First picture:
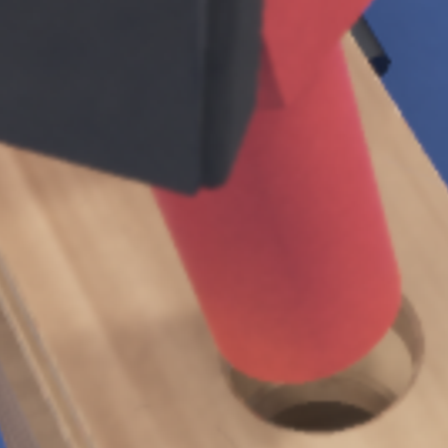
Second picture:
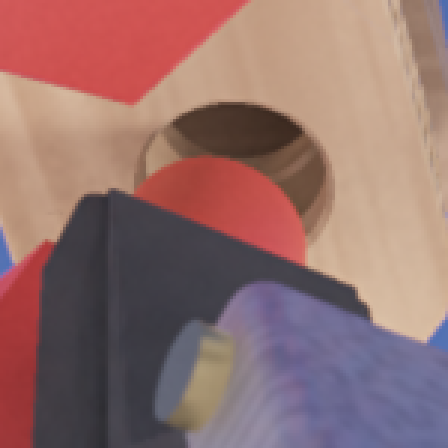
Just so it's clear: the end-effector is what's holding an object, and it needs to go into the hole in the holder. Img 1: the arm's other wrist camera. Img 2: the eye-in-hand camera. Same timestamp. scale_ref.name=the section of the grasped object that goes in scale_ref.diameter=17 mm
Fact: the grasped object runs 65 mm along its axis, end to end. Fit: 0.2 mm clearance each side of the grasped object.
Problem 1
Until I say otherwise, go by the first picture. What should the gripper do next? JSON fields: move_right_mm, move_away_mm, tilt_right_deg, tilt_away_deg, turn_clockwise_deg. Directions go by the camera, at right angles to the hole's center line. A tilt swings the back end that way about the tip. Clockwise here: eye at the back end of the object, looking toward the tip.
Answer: {"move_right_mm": 1.4, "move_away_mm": 1.3, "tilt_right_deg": 11, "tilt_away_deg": -4, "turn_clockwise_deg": 0}
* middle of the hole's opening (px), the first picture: [320, 346]
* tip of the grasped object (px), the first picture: [304, 301]
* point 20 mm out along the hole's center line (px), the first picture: [319, 205]
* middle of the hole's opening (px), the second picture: [233, 188]
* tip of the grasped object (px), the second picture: [213, 245]
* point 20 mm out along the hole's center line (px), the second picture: [226, 300]
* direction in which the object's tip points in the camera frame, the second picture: [0.28, -0.26, 0.92]
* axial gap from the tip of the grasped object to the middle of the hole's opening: 8.9 mm
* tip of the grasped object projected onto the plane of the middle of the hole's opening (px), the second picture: [216, 198]
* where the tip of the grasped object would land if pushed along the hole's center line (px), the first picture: [306, 359]
